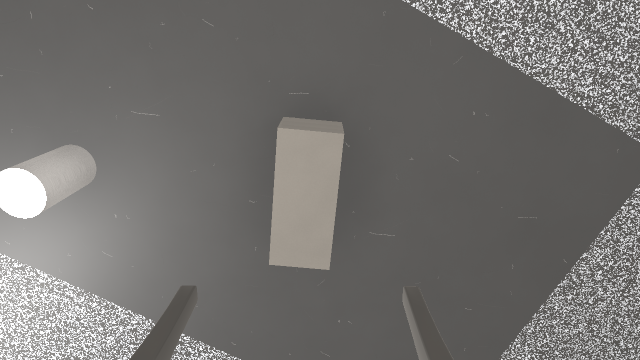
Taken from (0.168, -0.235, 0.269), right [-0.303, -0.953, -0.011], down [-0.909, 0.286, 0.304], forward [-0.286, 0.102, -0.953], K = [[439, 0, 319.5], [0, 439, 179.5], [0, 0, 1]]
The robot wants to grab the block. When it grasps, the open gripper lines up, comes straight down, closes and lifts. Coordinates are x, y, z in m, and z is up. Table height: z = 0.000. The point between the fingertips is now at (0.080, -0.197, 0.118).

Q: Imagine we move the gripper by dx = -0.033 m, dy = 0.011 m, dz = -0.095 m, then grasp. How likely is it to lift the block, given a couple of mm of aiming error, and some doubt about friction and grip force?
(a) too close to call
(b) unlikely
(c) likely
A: a
